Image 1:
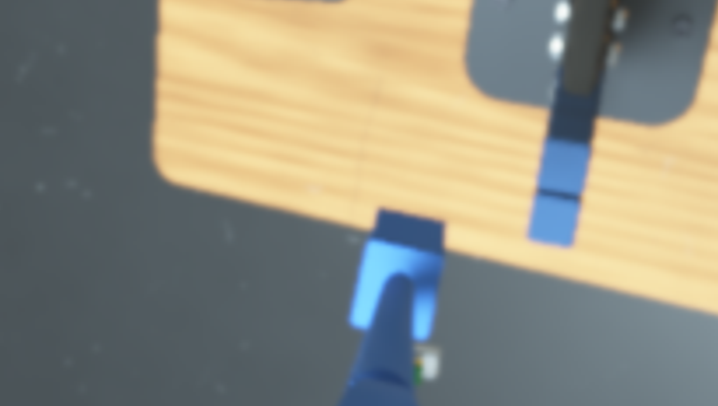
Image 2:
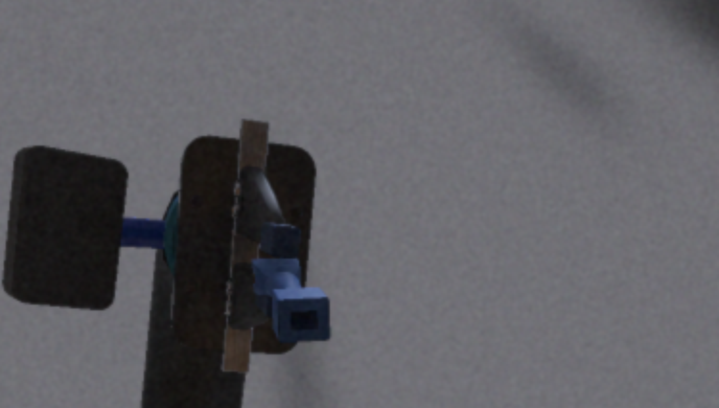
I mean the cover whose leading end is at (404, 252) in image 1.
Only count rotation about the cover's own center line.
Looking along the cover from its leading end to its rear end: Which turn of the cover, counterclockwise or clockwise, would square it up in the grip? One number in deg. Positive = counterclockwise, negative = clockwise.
-8
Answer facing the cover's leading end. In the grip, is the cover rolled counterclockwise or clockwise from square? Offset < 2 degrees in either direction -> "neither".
Counterclockwise
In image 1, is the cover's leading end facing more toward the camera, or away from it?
Away
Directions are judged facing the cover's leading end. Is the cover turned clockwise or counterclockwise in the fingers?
Counterclockwise
